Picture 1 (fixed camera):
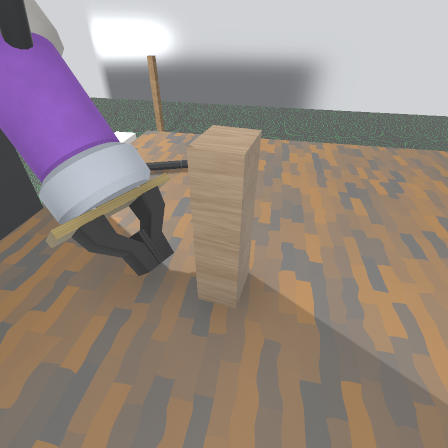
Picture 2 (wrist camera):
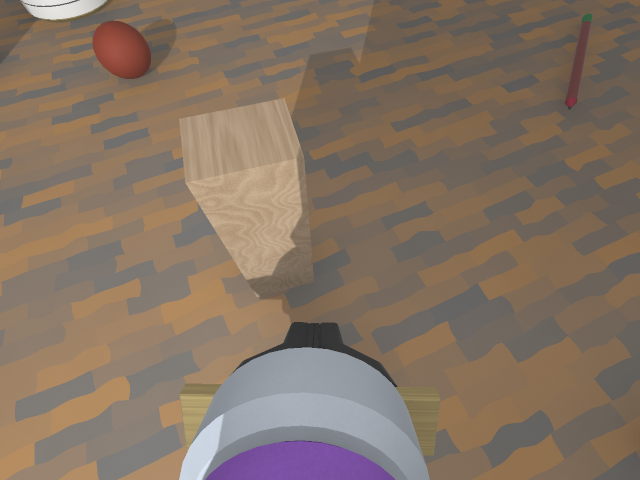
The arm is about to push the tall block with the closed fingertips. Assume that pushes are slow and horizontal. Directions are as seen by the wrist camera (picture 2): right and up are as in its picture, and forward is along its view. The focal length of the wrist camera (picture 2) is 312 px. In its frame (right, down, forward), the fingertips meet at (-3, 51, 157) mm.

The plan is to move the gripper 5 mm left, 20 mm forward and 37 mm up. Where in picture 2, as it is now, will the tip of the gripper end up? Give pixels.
(306, 264)

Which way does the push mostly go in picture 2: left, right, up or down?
up

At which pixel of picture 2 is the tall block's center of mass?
(266, 224)

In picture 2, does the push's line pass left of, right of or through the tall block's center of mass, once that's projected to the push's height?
Right of it

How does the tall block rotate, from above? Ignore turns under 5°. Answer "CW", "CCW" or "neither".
CCW

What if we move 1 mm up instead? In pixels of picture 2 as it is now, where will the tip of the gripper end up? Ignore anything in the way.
(313, 339)

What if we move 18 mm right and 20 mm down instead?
(350, 379)

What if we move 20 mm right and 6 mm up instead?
(354, 329)
